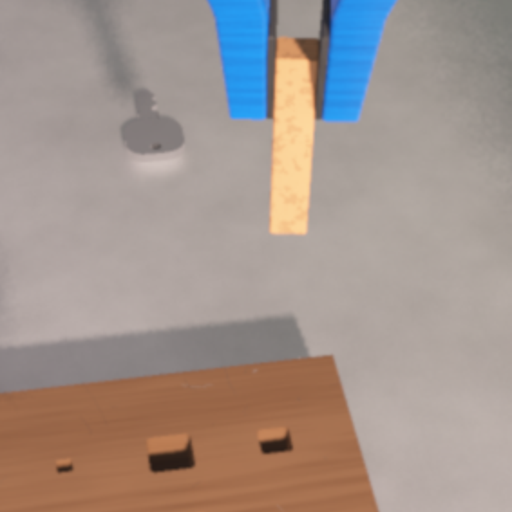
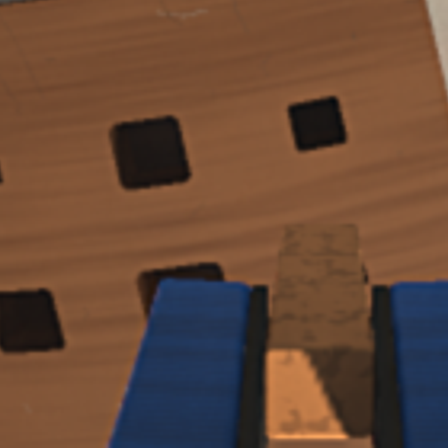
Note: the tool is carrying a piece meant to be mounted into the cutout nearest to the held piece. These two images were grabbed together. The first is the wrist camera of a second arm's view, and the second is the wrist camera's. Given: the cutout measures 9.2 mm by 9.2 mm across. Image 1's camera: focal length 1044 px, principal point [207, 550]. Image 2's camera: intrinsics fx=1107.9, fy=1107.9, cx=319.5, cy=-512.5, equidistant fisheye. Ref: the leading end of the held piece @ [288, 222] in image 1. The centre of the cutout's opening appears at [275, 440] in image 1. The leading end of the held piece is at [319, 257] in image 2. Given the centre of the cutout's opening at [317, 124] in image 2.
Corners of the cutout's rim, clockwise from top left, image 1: [256, 430], [288, 426], [294, 450], [261, 454]
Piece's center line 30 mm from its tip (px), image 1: [294, 96]
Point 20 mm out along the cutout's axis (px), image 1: [277, 391]
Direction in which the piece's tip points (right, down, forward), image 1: [0.02, 0.58, 0.82]
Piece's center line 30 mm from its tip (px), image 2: [319, 351]
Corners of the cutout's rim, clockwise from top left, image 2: [285, 105], [337, 94], [349, 143], [296, 153]
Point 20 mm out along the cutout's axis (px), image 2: [317, 145]
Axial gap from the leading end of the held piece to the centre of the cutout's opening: 76.6 mm
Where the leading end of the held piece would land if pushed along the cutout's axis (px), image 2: [318, 135]
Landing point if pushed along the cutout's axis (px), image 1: [275, 445]
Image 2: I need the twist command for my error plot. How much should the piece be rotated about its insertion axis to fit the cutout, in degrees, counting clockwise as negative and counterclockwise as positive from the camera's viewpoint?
12°
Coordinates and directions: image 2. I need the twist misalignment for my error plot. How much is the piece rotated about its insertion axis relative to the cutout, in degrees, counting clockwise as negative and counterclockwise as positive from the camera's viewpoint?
-12°
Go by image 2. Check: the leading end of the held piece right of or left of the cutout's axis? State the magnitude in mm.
Right, 0.2 mm
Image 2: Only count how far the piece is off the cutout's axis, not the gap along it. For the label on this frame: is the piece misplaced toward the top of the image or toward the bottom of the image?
Bottom
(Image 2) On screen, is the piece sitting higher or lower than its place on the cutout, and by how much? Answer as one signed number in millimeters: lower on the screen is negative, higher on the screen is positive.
-2.0 mm
